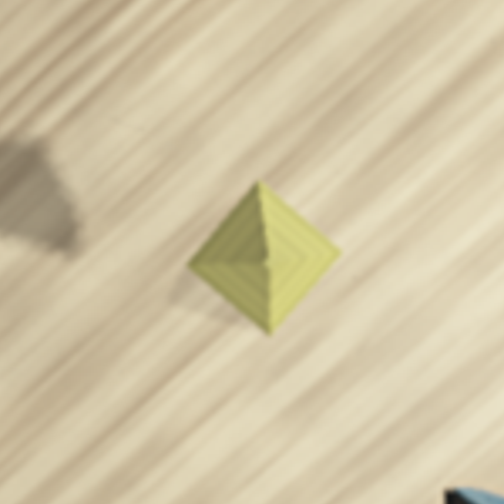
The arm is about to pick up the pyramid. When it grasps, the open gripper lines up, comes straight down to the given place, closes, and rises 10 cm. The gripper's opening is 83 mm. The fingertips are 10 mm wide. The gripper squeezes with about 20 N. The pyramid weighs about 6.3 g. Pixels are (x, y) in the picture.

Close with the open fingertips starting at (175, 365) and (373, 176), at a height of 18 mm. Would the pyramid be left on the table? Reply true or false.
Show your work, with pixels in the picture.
Way in: clear.
Between the pads: nothing. They close 3 mm short of it.
Answer: true
